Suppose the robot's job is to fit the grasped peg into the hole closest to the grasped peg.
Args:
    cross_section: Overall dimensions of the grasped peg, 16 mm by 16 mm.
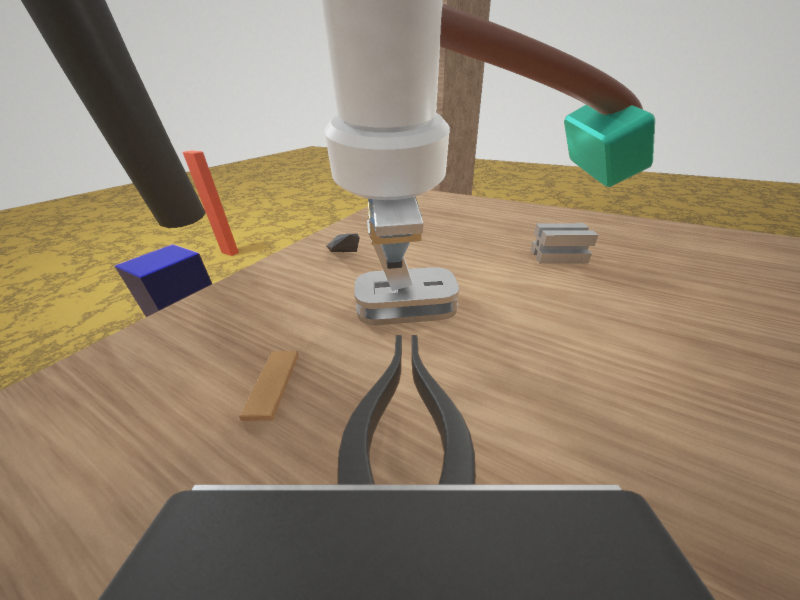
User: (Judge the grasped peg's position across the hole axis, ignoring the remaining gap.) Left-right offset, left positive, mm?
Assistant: -12.0 mm
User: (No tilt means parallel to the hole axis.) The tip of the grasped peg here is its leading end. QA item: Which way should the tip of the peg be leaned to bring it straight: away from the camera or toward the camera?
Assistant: The tip should be leaned 11° toward the camera.
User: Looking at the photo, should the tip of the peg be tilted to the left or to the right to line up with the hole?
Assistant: To the left.
